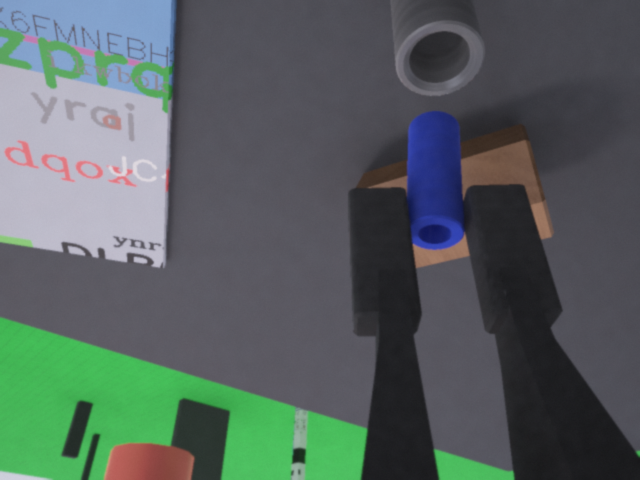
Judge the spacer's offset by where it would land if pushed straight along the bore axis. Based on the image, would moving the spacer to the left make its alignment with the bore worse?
Yes
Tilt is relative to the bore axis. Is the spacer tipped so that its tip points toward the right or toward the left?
Its tip points toward the right.
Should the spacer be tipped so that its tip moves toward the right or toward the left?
Its tip should move toward the left.
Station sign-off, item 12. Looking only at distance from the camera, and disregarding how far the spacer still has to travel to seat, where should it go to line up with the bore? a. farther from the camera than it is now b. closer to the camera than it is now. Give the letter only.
b
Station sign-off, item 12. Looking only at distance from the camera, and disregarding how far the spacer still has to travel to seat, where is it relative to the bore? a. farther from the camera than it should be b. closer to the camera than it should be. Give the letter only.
a
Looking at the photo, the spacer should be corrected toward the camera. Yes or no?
Yes
